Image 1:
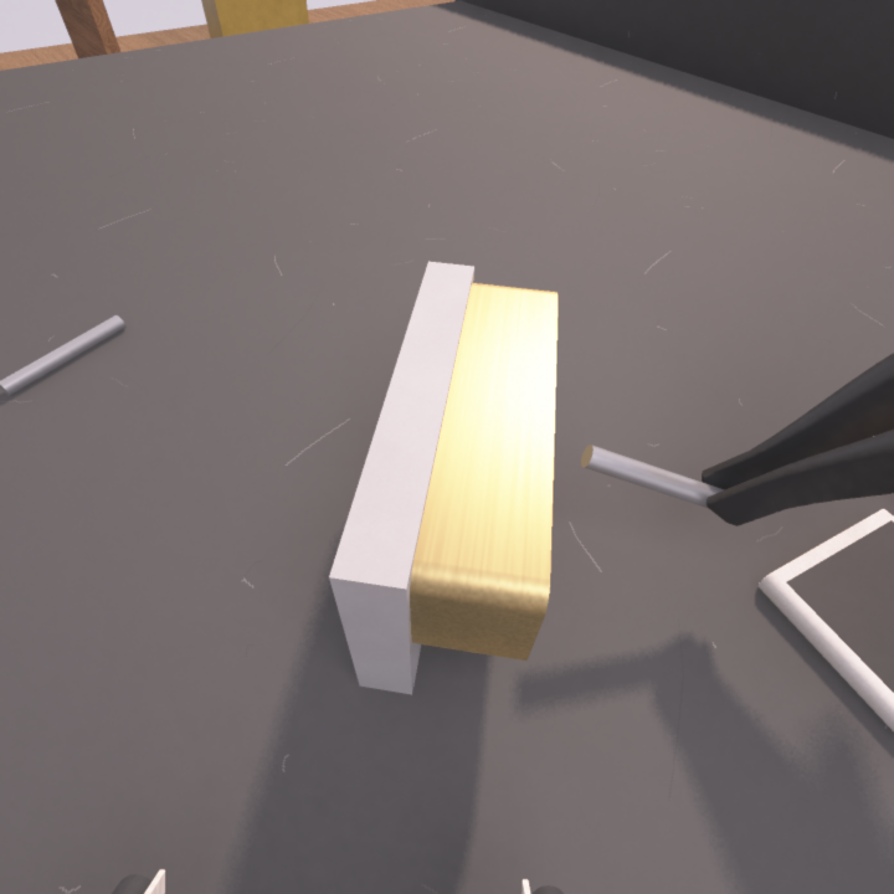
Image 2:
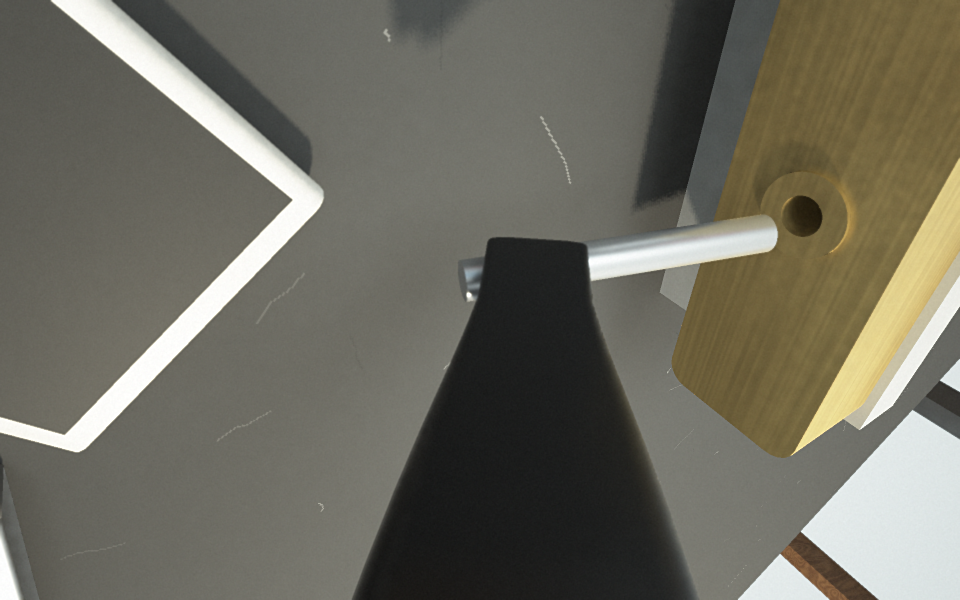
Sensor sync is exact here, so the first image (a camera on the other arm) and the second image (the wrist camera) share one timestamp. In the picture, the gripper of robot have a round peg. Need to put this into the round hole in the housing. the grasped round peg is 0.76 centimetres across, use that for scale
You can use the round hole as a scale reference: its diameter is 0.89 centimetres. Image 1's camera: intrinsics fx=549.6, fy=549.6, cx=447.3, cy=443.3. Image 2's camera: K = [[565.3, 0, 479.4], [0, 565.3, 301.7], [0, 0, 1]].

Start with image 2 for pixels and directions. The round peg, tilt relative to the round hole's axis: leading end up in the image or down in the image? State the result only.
Down

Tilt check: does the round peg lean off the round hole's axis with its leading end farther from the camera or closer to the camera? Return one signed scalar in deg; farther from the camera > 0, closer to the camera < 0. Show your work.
If it were straight, the round peg would be seen about 38° from end-on
It's seen about 51° from end-on
Its tail end leans 51 - 38 = 13° farther from the camera, so its leading end points closer to the camera
Final answer: -13
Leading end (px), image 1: (587, 456)
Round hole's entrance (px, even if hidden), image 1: (546, 451)
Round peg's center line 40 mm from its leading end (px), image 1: (694, 492)
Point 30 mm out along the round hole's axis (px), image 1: (641, 463)
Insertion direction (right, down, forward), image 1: [-0.99, -0.13, 0.07]
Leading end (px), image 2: (763, 233)
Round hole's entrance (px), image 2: (801, 216)
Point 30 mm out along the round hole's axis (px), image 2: (704, 256)
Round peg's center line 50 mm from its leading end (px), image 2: (527, 270)
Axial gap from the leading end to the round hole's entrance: 12.8 mm
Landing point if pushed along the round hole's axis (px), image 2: (802, 217)
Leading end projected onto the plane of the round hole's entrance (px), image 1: (546, 450)

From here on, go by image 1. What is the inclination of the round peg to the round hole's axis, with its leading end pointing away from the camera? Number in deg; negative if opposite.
-14

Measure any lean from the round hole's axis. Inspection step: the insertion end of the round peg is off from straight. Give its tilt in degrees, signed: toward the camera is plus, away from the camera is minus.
14°
